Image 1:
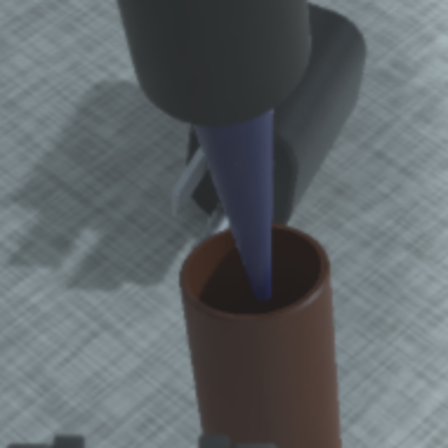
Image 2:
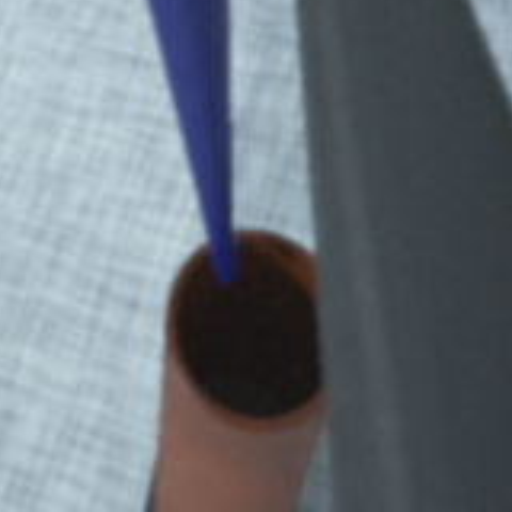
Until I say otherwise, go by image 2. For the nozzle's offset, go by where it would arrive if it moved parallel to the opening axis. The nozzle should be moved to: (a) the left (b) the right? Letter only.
b
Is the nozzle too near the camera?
No
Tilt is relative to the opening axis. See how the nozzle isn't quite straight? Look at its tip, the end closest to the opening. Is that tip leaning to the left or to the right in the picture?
Right
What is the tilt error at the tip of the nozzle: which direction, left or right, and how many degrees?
Right, 12°
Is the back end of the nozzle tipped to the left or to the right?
left
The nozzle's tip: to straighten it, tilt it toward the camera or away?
Away, by 18°.
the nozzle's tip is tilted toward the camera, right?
yes
